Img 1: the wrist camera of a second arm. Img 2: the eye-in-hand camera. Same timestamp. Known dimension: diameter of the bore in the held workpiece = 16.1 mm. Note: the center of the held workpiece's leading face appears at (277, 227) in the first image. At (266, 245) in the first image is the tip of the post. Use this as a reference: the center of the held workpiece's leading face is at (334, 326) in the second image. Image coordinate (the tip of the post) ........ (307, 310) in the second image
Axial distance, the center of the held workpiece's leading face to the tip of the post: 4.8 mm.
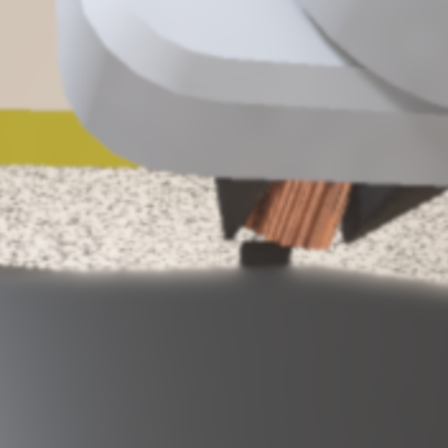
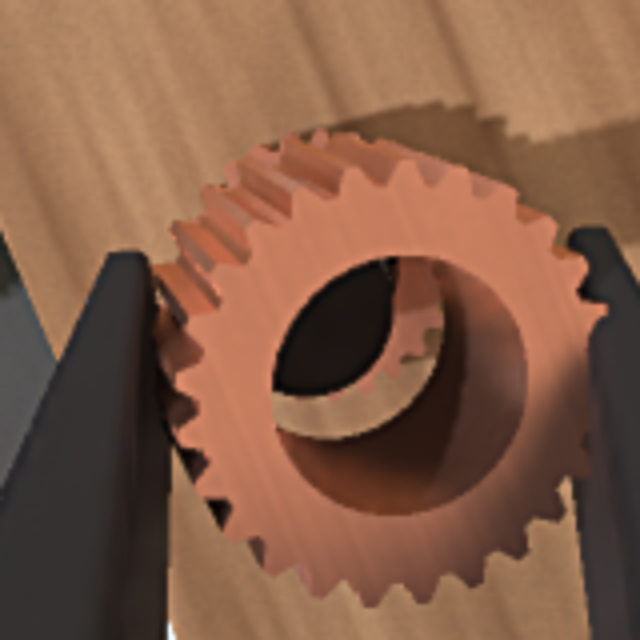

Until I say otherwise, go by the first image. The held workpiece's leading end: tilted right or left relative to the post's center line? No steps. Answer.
left
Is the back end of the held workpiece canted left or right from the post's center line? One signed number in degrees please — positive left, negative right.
-13.7
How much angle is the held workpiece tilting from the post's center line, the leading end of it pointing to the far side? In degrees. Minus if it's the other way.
1.9
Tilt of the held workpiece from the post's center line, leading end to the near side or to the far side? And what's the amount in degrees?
1.9 degrees to the far side
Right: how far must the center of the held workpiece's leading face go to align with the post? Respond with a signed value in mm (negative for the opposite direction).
-2.2
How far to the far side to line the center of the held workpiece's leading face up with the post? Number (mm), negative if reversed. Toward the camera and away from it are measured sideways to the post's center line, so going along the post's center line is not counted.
0.2
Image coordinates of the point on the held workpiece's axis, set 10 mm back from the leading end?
(290, 189)
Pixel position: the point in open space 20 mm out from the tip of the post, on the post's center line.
(274, 165)
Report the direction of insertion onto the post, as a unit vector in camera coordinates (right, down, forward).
[-0.10, 0.97, 0.23]
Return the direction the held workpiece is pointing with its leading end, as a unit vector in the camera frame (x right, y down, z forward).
[-0.33, 0.91, 0.25]
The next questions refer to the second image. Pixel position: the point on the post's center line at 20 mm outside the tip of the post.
(298, 339)
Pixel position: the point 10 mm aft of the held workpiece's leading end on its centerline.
(366, 354)
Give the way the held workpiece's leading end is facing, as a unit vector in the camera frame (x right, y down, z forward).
[-0.27, -0.09, 0.96]
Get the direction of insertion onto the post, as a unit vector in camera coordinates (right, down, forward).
[-0.05, 0.00, 1.00]
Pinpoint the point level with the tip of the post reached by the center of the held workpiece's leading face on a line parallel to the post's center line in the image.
(335, 319)
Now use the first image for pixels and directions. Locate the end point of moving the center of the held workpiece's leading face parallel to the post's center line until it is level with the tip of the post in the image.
(275, 246)
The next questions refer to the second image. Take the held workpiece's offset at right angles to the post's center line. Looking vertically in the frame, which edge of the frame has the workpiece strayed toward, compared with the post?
The bottom edge
